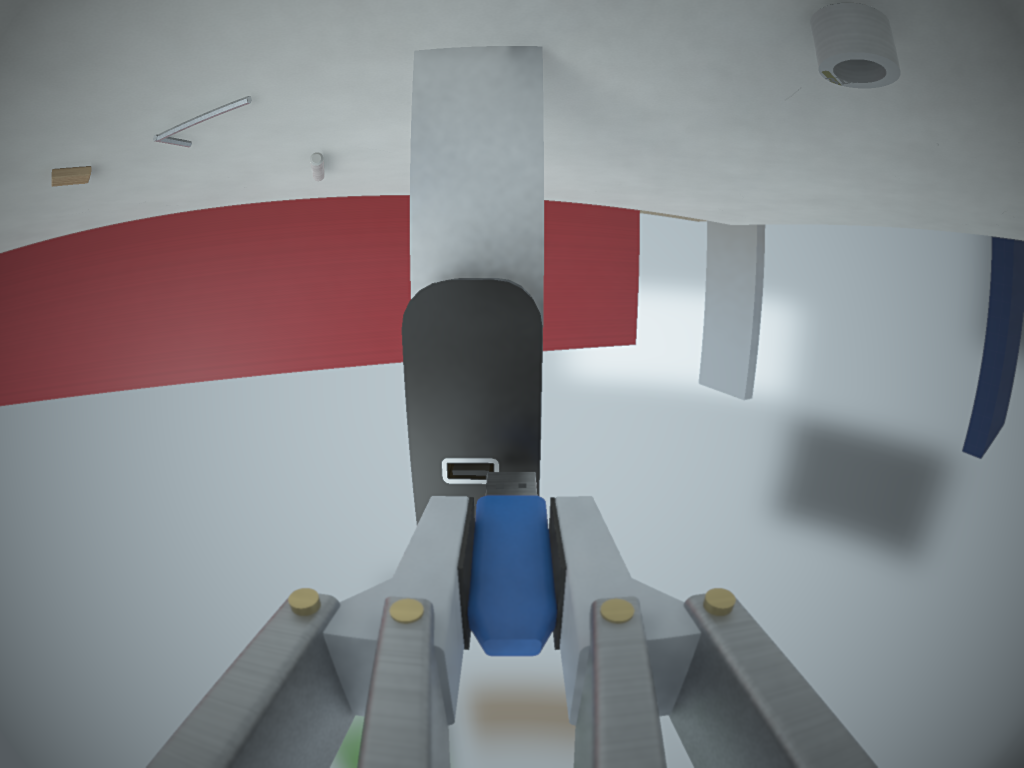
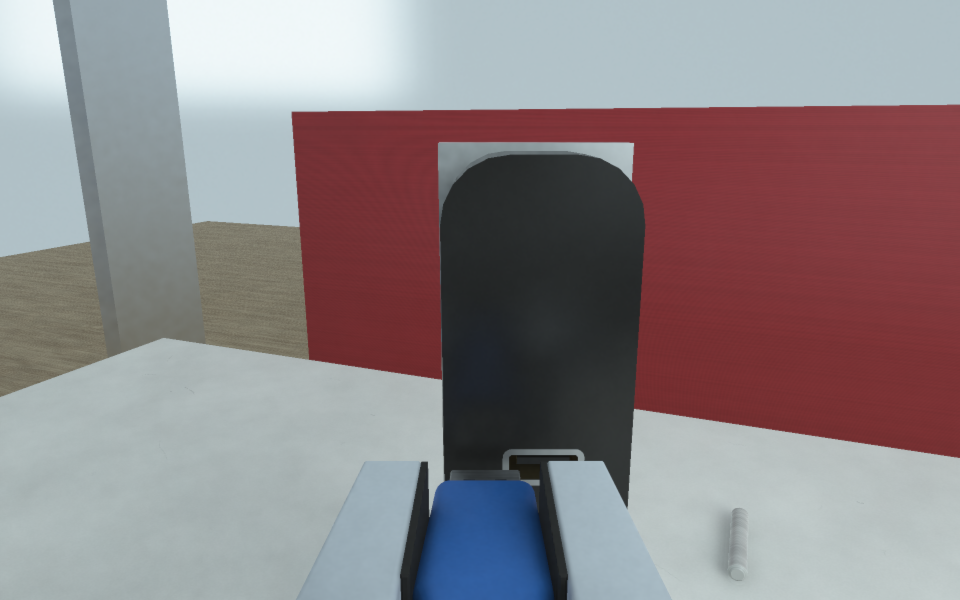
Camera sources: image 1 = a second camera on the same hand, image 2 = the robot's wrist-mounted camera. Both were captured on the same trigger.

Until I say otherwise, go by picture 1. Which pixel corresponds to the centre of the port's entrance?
[470, 471]

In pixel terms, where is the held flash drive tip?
[511, 478]

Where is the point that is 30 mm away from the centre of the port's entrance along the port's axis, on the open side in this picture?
[458, 535]

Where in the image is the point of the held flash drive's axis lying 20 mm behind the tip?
[511, 534]

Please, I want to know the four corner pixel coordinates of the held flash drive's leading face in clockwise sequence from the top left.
[486, 471], [535, 471], [534, 485], [487, 485]

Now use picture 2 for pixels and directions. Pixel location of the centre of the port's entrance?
[543, 467]

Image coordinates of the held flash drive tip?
[485, 482]

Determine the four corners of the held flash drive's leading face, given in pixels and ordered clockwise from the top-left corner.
[450, 469], [519, 469], [519, 494], [450, 494]

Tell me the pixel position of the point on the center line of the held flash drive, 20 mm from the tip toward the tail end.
[484, 531]

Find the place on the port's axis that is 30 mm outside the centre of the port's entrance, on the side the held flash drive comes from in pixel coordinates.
[562, 578]

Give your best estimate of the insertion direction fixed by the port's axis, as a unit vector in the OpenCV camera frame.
[0.00, -0.25, 0.97]

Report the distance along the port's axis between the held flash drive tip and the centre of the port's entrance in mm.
4.7 mm

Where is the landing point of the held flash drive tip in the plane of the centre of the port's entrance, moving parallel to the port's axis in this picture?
[485, 468]

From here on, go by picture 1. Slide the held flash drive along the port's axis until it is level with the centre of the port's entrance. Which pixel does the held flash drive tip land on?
[511, 470]

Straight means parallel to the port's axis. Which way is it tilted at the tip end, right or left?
left

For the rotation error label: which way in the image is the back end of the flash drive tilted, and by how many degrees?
Right, 2°

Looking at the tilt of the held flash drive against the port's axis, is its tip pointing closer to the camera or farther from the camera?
closer

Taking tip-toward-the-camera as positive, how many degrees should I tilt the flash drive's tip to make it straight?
-11 degrees

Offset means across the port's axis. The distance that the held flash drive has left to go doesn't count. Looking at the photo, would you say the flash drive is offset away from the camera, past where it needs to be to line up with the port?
No

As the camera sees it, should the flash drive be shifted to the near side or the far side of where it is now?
the far side
